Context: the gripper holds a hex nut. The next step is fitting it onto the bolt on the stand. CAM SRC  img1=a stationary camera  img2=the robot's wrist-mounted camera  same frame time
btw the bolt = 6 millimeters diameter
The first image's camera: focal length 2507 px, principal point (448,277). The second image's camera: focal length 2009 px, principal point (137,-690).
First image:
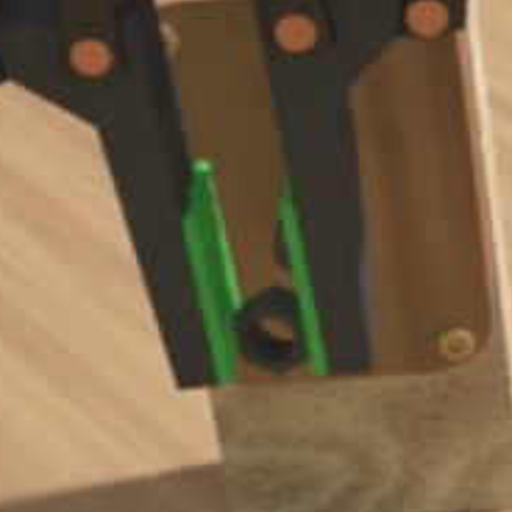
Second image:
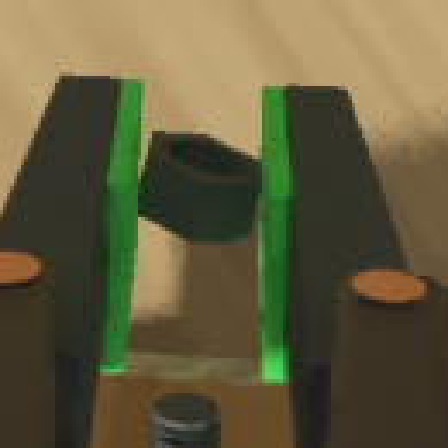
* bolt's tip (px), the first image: (294,255)
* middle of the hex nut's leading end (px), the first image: (283,318)
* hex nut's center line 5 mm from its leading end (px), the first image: (271,339)
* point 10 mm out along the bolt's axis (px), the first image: (287,295)
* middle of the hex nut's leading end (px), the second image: (191,217)
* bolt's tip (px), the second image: (185,407)
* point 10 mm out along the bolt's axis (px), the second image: (189,285)
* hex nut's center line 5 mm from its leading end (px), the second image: (206,159)
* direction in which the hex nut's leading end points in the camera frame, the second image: [-0.25, 0.97, -0.04]
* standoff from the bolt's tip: 15.7 mm
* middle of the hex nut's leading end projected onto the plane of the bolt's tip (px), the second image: (186,408)
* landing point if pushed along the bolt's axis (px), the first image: (294,254)

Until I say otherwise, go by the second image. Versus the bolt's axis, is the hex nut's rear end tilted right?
yes

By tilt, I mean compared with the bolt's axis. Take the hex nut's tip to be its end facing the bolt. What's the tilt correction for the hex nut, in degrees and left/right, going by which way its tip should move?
13° right

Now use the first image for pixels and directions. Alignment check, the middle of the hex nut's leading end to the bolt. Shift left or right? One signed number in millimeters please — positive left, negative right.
-0.1
